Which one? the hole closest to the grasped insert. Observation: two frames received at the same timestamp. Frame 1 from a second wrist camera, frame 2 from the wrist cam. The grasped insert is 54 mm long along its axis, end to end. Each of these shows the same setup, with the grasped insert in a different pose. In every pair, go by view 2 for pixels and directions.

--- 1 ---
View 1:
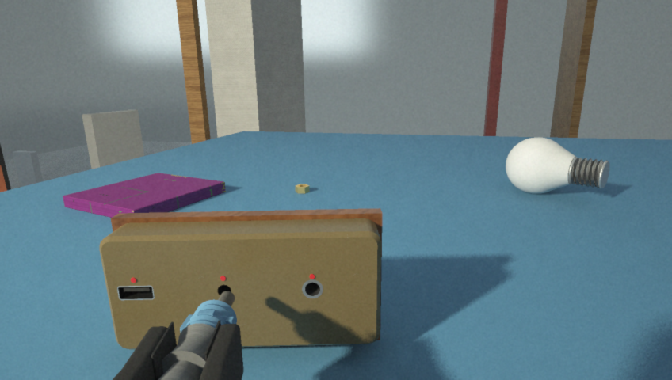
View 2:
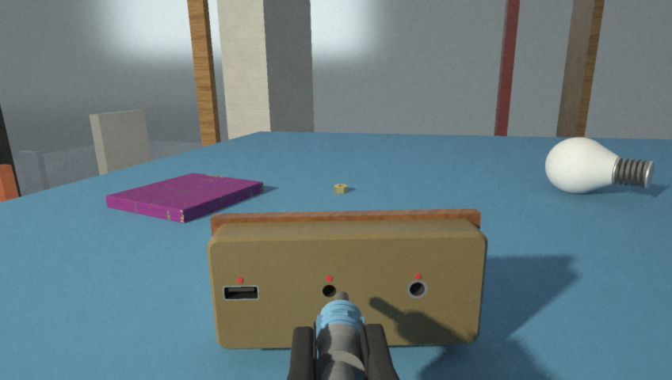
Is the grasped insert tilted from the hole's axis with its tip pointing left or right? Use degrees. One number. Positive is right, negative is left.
+2.8

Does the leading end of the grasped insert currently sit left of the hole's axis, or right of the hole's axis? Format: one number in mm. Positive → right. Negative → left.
+4.5

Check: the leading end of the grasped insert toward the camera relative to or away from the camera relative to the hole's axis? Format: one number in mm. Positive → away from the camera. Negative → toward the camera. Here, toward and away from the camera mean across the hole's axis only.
-3.8
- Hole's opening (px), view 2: (329, 291)
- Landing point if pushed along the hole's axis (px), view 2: (340, 281)
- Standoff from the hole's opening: 11.3 mm

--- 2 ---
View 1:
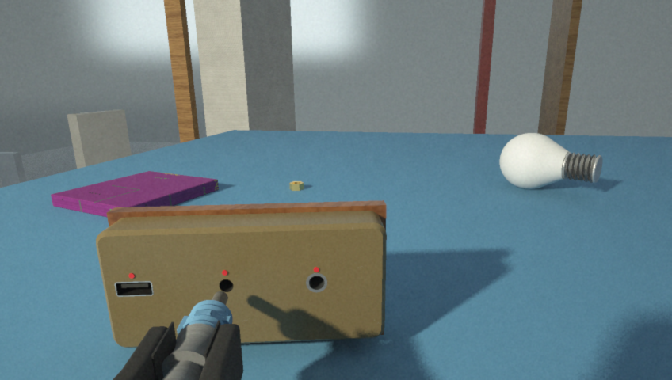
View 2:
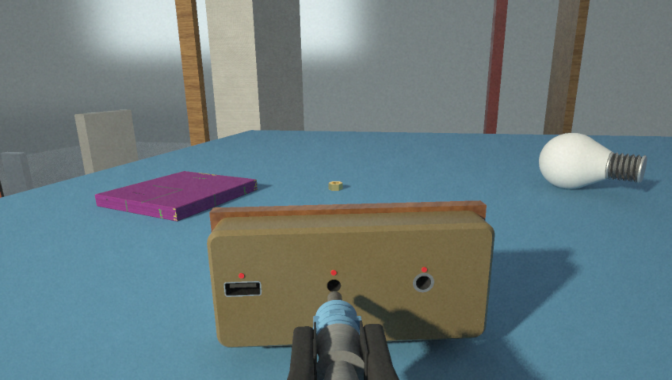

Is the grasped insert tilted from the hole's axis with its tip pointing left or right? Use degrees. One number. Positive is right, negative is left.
0.0

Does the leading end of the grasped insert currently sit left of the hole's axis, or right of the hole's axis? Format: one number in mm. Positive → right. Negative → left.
0.0

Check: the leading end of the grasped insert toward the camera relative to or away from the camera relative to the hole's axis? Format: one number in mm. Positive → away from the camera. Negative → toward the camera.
0.0
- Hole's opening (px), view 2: (333, 285)
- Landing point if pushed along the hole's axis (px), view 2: (333, 285)
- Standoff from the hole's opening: 8.2 mm

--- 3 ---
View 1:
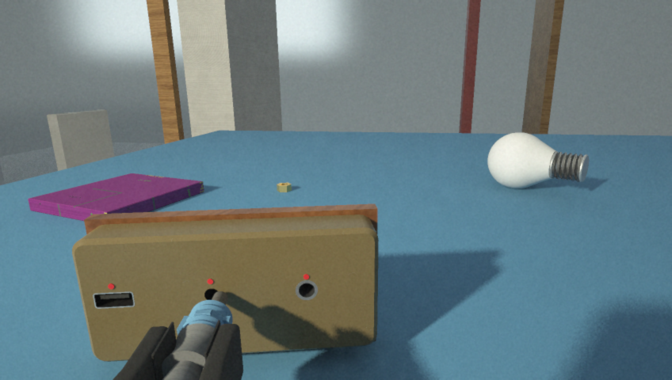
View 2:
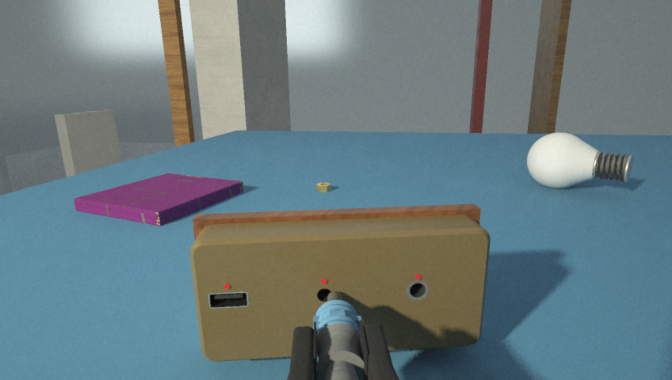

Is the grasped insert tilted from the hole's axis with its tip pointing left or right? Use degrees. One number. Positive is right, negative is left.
+1.9

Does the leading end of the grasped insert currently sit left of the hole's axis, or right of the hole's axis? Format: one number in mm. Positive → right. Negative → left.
+3.5

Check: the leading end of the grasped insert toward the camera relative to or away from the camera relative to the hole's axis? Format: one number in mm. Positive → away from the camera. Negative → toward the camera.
+0.4
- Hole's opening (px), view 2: (324, 295)
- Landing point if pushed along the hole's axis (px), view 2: (334, 294)
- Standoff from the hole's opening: 1.8 mm

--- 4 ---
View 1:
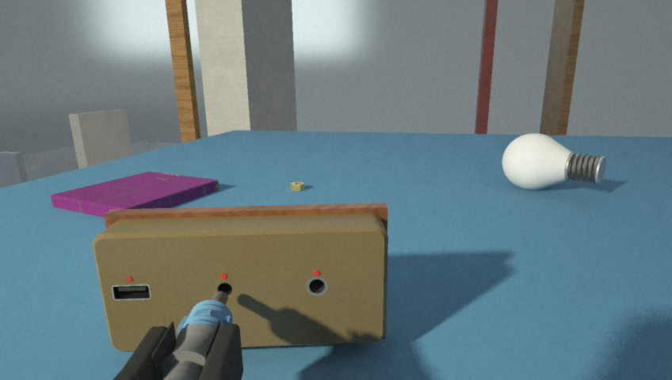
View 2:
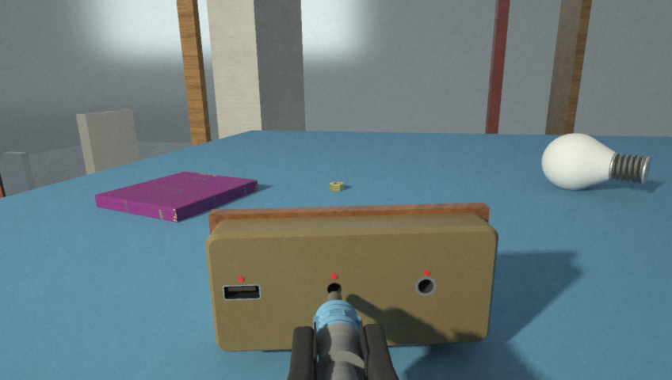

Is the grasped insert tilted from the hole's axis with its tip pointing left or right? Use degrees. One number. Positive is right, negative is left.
-0.2

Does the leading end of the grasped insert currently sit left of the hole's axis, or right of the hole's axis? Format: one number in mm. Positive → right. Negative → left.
-0.1

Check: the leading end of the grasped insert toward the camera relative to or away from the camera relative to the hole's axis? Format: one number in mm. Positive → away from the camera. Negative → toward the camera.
0.0
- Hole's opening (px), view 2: (334, 289)
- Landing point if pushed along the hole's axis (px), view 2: (334, 289)
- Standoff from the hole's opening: 5.6 mm

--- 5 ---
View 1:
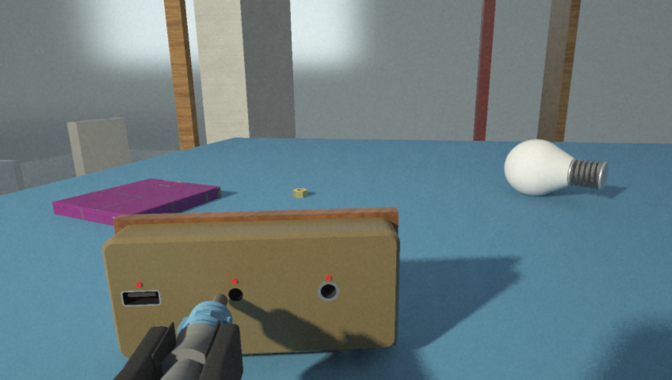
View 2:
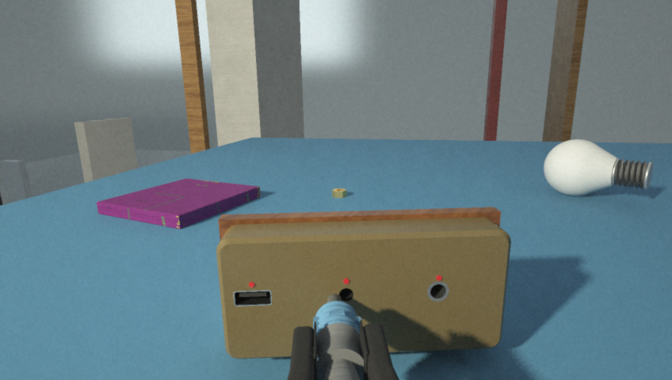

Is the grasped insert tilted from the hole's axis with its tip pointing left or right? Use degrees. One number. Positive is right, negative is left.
-0.3

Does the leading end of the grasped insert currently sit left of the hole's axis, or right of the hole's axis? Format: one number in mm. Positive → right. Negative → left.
-4.4

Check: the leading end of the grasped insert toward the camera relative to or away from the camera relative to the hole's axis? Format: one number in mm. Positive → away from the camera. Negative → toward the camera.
-0.5
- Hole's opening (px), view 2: (346, 294)
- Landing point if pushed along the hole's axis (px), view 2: (333, 294)
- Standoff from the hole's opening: 3.7 mm

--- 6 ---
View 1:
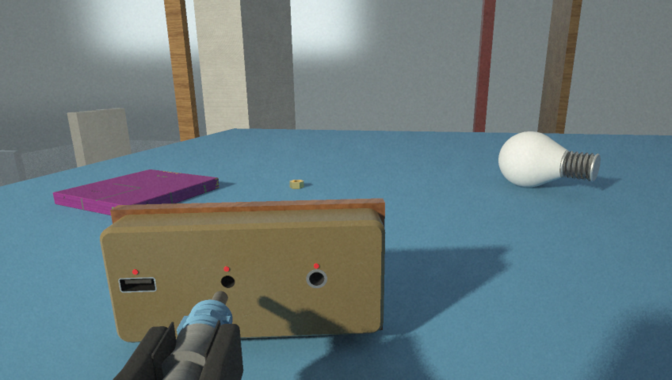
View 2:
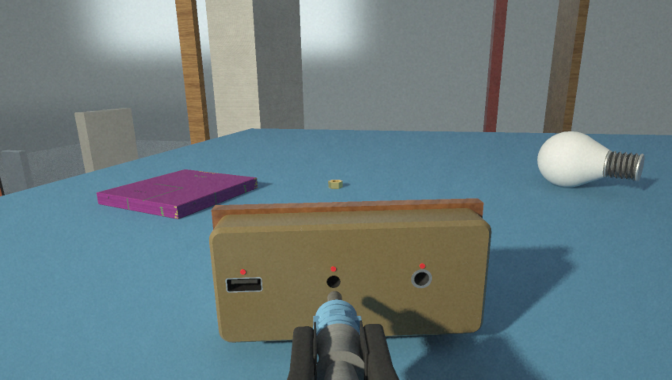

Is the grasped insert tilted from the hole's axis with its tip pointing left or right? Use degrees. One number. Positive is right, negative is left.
-0.1

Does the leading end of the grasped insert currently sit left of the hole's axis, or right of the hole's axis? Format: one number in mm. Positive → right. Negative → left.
0.0

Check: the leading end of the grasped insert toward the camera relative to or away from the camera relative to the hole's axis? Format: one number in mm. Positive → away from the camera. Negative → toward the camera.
-0.1
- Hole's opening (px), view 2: (333, 281)
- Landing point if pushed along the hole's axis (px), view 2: (333, 281)
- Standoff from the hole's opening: 11.1 mm
